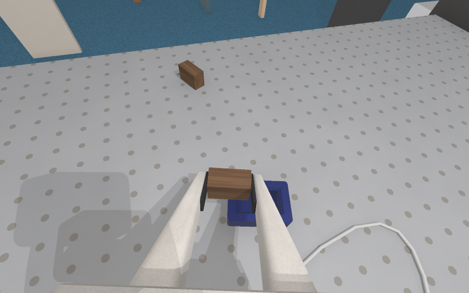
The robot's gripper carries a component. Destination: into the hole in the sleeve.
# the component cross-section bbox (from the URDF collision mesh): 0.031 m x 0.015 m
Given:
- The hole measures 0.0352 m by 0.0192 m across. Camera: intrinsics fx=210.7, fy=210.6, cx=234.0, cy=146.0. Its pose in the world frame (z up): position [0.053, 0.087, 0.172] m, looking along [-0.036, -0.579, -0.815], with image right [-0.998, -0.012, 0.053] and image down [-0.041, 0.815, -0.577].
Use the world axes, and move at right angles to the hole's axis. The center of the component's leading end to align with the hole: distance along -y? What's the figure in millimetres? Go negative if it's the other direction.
-3
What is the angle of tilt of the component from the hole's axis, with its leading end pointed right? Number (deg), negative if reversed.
-1
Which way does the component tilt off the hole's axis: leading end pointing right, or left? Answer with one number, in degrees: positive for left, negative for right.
+1
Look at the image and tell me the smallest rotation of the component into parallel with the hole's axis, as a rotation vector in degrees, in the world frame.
[0, 1, 0]
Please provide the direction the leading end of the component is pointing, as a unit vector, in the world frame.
[0.02, 0.00, -1.00]
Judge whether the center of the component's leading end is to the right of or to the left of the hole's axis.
left
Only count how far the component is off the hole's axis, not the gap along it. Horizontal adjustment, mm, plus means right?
26 mm
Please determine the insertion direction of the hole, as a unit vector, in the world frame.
[0.00, 0.00, -1.00]
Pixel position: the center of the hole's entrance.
(259, 199)
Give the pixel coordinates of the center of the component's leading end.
(228, 190)
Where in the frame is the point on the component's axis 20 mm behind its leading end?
(229, 178)
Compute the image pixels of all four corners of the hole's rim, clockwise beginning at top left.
(237, 188), (279, 189), (281, 212), (237, 210)
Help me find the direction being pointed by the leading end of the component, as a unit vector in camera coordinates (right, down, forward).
[-0.07, 0.58, 0.81]
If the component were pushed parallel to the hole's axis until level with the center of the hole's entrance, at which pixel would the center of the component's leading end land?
(228, 195)
